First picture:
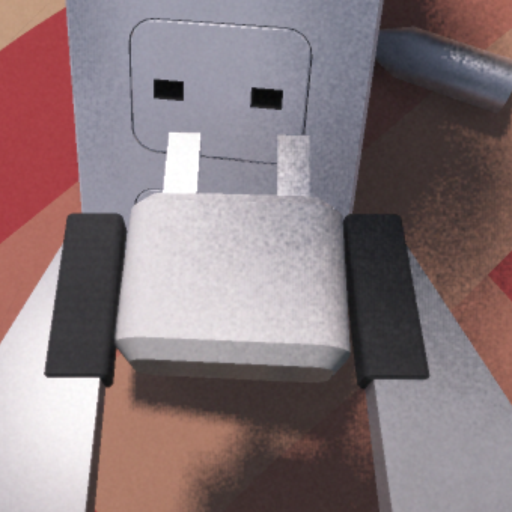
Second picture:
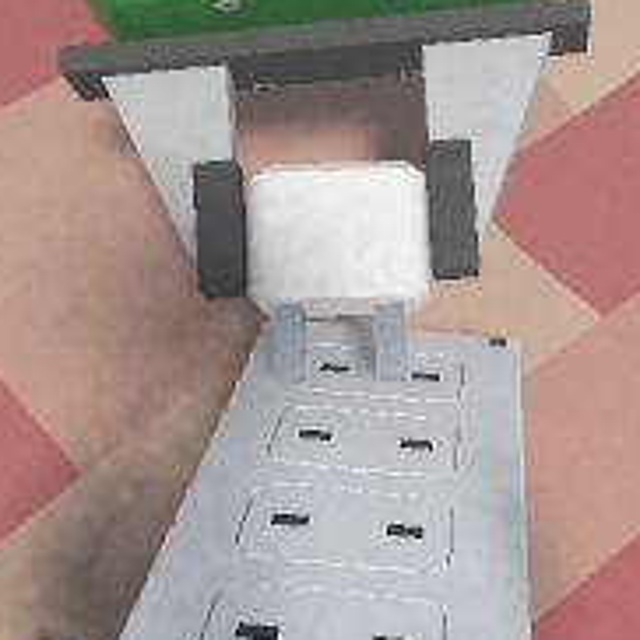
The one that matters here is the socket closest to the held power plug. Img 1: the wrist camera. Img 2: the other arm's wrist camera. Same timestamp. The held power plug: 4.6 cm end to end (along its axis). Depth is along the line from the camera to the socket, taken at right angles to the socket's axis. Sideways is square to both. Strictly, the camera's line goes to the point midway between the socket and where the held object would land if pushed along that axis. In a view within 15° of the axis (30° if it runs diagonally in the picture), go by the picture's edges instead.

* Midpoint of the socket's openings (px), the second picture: (365, 439)
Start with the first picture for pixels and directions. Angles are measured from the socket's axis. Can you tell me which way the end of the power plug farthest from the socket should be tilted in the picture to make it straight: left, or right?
Left
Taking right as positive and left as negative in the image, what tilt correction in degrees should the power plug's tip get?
17°
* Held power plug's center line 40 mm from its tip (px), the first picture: (231, 333)
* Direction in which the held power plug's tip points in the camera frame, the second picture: [0.01, 0.99, -0.11]
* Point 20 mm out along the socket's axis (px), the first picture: (198, 129)
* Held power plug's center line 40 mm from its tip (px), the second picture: (338, 202)
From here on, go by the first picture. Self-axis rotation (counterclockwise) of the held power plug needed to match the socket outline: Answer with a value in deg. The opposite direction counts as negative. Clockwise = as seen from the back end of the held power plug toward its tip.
0
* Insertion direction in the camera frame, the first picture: [0.18, -0.42, 0.89]
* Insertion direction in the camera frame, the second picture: [-0.07, 0.88, 0.47]
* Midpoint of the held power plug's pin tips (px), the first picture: (239, 137)
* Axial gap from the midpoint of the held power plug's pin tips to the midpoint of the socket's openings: 11.3 mm
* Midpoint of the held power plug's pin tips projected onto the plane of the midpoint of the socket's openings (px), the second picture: (337, 428)
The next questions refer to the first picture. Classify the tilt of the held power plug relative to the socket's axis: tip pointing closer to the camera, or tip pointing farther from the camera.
Closer
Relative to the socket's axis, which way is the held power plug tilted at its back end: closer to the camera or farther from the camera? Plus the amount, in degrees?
Farther, 31 degrees
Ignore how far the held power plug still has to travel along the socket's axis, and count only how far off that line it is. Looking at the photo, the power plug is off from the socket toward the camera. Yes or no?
No
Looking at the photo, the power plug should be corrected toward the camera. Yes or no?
Yes
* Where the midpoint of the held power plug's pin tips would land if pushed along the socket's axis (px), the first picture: (246, 116)
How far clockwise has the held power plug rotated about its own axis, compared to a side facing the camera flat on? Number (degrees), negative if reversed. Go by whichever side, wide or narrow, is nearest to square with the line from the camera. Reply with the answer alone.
-2
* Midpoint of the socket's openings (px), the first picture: (216, 94)
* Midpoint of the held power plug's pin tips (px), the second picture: (339, 380)
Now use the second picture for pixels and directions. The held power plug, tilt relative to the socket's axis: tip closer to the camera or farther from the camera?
Closer
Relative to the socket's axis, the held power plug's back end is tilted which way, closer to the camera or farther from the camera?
Farther
